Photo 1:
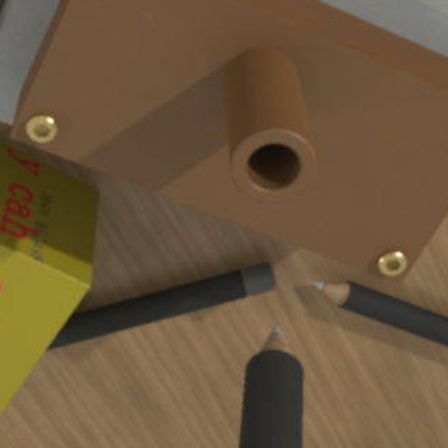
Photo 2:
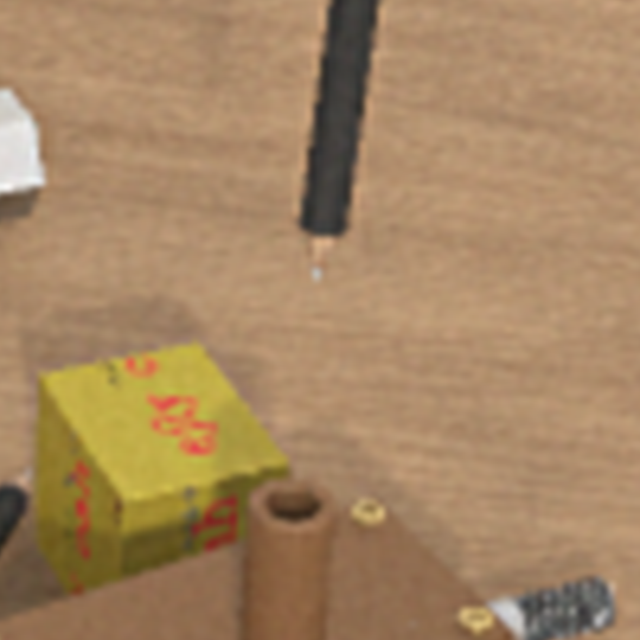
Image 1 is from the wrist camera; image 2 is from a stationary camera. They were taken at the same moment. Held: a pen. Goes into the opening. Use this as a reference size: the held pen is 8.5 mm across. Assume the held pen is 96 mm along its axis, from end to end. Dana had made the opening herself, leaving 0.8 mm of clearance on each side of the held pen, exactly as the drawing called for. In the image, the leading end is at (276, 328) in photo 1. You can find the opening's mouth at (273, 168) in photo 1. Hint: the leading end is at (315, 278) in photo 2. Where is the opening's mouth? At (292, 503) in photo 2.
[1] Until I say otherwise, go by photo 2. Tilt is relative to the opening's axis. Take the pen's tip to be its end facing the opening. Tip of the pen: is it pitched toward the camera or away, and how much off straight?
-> Toward, 5°
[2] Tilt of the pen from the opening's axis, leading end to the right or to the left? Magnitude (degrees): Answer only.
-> 3° left
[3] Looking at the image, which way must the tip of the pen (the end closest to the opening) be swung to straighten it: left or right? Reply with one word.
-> right
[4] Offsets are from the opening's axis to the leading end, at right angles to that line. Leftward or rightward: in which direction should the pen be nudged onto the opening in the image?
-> Leftward
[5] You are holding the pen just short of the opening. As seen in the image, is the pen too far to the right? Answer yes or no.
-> Yes
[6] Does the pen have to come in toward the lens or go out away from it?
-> in
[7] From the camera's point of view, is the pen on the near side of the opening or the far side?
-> The far side.
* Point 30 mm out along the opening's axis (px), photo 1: (287, 260)
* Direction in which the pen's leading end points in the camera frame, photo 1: [0.06, -0.49, 0.87]
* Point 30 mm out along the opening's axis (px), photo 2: (302, 367)
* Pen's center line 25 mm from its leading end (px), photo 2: (333, 149)
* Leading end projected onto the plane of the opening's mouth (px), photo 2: (299, 494)
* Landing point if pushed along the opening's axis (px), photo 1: (256, 170)
